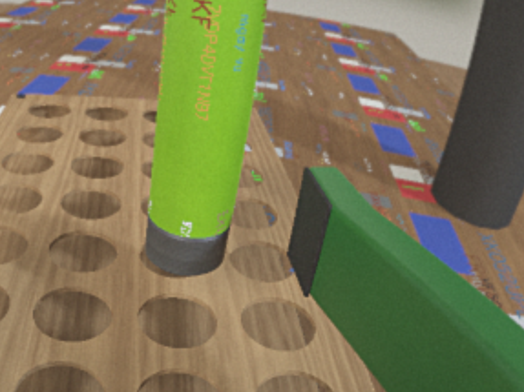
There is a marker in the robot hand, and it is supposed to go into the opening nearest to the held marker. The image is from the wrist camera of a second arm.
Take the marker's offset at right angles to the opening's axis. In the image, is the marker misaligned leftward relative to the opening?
Yes
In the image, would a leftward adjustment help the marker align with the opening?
No
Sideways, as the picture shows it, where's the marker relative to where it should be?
Too far left
